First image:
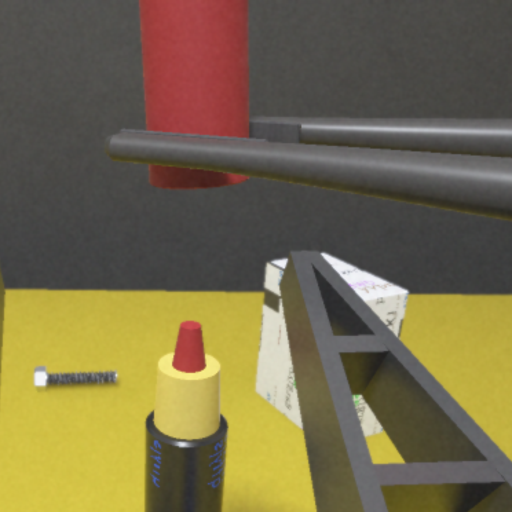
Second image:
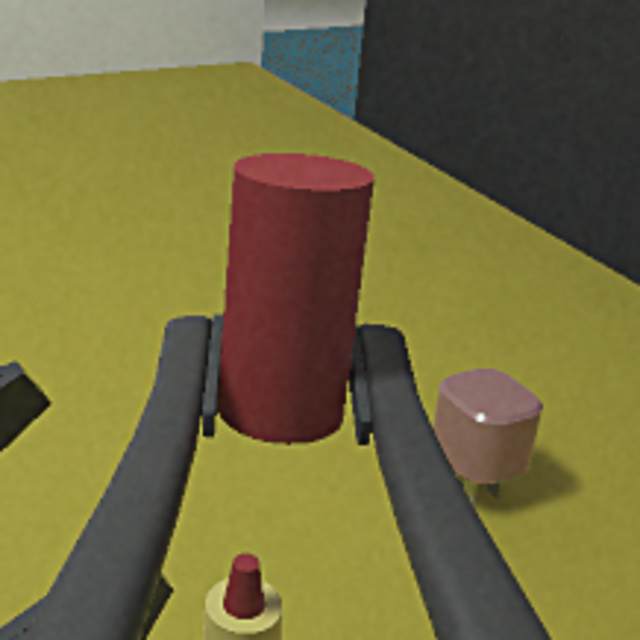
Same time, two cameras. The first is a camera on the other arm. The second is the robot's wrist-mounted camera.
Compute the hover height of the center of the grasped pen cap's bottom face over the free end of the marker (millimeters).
26.3

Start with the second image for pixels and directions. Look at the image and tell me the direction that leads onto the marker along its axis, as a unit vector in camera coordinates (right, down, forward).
[-0.03, 0.87, 0.49]

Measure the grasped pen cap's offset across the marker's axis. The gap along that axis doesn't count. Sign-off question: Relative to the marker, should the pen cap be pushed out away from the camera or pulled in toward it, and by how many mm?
In toward the camera, 1.1 mm

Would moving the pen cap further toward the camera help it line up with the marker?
Yes

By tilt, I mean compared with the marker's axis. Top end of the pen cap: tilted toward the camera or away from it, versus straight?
Away

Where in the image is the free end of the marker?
[246, 562]

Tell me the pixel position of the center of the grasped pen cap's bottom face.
[280, 413]

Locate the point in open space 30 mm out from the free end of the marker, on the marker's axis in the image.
[255, 393]

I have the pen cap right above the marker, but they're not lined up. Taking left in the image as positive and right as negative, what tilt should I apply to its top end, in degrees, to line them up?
2°

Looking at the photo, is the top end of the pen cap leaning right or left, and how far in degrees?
Right, 2°

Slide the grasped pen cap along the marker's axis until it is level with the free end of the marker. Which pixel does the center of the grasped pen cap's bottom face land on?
[270, 559]

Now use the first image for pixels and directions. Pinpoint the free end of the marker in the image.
[190, 324]

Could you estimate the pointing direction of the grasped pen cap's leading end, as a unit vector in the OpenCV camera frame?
[0.08, 0.93, 0.35]

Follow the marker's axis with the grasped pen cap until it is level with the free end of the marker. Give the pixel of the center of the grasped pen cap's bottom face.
[193, 317]

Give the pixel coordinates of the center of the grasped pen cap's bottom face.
[199, 180]

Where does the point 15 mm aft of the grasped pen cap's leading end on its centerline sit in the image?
[196, 91]

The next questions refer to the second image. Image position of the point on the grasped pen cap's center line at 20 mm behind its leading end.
[293, 276]

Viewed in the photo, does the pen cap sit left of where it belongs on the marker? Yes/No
No
